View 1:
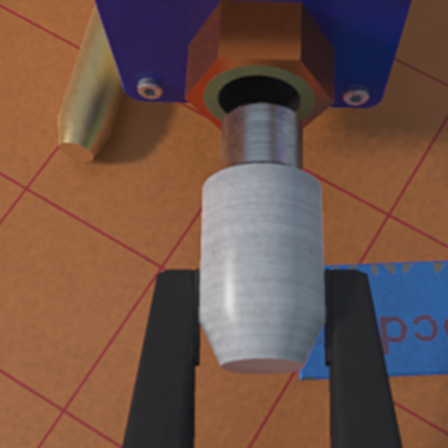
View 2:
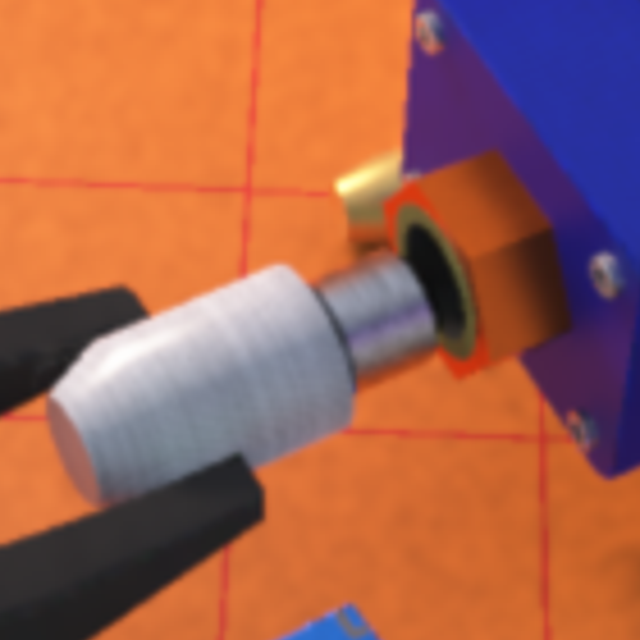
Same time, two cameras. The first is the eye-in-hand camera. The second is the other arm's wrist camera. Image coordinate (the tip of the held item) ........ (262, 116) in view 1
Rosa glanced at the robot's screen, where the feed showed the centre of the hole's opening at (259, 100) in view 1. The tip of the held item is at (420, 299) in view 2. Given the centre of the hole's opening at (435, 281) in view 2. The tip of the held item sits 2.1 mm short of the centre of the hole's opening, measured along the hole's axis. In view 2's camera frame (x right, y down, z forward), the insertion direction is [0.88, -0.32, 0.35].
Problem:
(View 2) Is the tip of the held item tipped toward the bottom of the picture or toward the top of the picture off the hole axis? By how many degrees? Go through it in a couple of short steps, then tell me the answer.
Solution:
Tip at (420, 299)
30 mm back along its center line: (179, 404)
If it were straight, that would be at (174, 395)
The difference has a component of 9.6 px toward the bottom of the picture
At about 9.39 px/mm, that's 9.6 / 9.39 = 1.0 mm
Its rear end leans asin(1.0 / 30) = 2° that way, so its tip points toward the top of the picture
=> Up, 2°

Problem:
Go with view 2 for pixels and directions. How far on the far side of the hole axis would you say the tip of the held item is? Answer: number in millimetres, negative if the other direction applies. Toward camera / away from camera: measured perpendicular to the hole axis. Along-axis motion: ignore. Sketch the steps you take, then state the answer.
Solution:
View 2: tip at (420, 299), hole at (435, 281)
View 1: tip at (262, 116), hole at (259, 100)
Let g be the gap along the axis, d the offset away from view 2's camera, and s the offset downward in view 2
s ≈ 1.2 mm
In view 2 it looks 2.2 mm out along the axis: 0.94 g + 0.34 d = 2.2
In view 1 it looks 0.6 mm across the axis (right is positive): -0.53 d + 0.85 s = 0.6
Solving: g = 2.1 mm, d = 0.8 mm
=> 0.8

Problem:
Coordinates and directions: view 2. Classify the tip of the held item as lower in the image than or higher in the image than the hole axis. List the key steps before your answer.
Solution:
Tip at (420, 299), hole at (435, 281)
Gap along the axis ≈ 2.1 mm
Pushed straight in, it lands at (437, 292)
Its miss has a component of 10.9 px toward the bottom of the picture
Scale that way ≈ 9.08 px/mm
Offset = 10.9 / 9.08 = 1.2 mm
=> Lower
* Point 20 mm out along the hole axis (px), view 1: (254, 210)
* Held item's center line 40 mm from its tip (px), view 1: (262, 348)
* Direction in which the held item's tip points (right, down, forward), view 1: [0.00, -0.97, 0.26]
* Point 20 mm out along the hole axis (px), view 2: (273, 345)
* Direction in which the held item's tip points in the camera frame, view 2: [0.86, -0.35, 0.36]
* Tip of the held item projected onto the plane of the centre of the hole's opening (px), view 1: (262, 105)

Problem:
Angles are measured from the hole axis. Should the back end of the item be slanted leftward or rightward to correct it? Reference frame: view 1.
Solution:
It should be slanted leftward.

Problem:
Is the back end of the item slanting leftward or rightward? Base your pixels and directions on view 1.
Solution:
It slants rightward.
